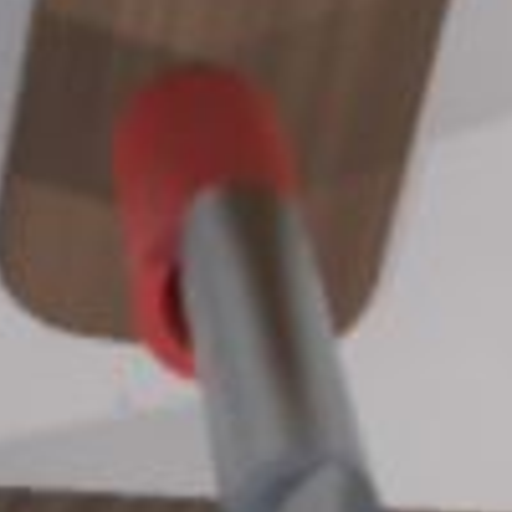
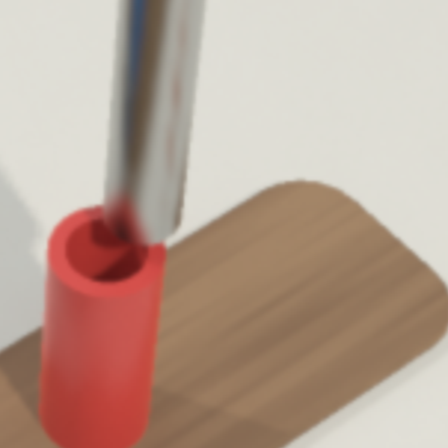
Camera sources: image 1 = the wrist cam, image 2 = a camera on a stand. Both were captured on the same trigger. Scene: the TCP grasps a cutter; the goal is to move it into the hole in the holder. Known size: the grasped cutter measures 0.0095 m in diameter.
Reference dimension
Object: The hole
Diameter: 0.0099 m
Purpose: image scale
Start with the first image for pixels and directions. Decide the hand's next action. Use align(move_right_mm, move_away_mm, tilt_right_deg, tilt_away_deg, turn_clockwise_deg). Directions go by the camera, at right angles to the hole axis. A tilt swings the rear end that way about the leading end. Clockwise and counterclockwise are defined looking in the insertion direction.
align(-1.9, 5.3, 0, 0, 0)
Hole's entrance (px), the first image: (226, 299)
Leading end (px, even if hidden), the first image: (239, 235)
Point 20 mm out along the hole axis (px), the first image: (249, 414)
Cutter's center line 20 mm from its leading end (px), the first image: (264, 347)
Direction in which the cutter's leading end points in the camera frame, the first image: [0.00, -0.55, 0.84]
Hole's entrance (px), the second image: (106, 250)
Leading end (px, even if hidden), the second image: (141, 219)
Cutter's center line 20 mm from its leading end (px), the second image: (152, 104)
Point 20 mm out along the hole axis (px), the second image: (115, 136)
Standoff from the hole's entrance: 1.4 mm
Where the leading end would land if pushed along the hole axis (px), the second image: (141, 226)
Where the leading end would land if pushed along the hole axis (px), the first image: (237, 228)
